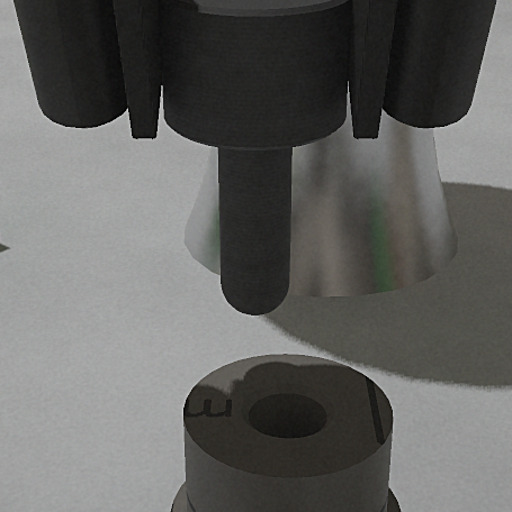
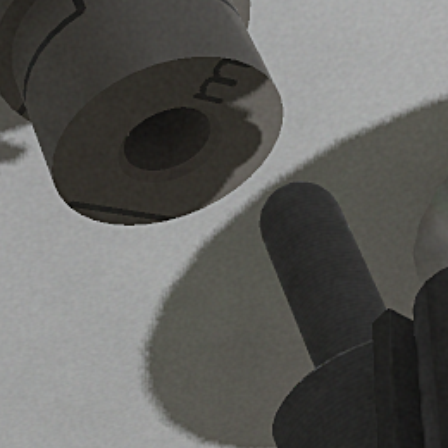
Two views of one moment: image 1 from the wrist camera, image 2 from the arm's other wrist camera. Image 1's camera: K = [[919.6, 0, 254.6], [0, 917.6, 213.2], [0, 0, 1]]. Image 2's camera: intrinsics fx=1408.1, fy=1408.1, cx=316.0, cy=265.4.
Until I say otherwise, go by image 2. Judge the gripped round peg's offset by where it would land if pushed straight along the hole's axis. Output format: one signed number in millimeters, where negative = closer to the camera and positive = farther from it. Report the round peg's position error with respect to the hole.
4.2
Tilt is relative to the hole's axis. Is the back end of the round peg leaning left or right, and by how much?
Left, 2°
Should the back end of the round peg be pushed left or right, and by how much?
Right, 2°
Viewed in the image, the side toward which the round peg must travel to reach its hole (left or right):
Left
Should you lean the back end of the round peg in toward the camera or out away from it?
away
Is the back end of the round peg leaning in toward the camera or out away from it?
toward
